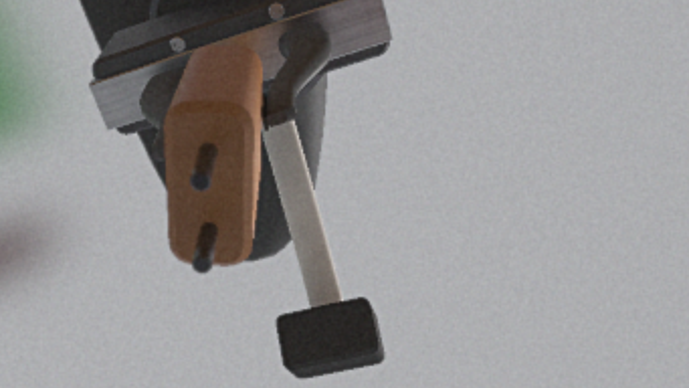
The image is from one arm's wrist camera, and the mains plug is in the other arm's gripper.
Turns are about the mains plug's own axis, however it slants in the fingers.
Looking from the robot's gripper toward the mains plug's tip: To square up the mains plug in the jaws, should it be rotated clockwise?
yes
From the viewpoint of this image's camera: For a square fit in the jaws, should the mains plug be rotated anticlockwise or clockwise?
anticlockwise
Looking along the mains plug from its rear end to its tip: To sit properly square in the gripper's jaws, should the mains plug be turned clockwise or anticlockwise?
clockwise
